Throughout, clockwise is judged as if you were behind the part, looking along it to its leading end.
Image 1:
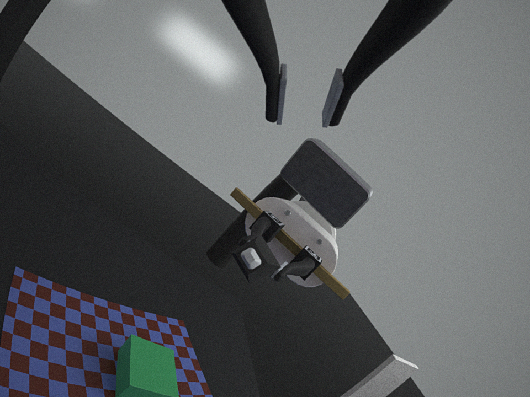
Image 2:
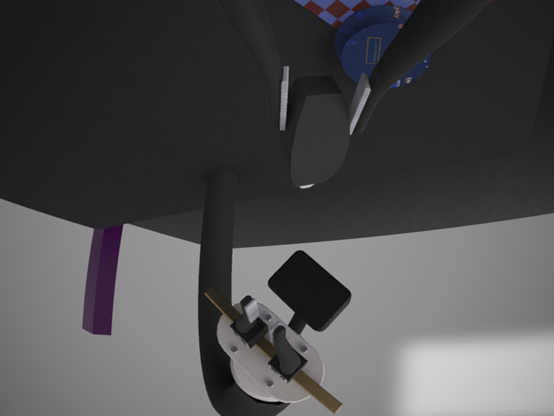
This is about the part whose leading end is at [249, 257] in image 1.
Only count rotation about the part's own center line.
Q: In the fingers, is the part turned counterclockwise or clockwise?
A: Counterclockwise
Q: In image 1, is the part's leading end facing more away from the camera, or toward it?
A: Toward
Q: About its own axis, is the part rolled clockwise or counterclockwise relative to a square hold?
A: Counterclockwise
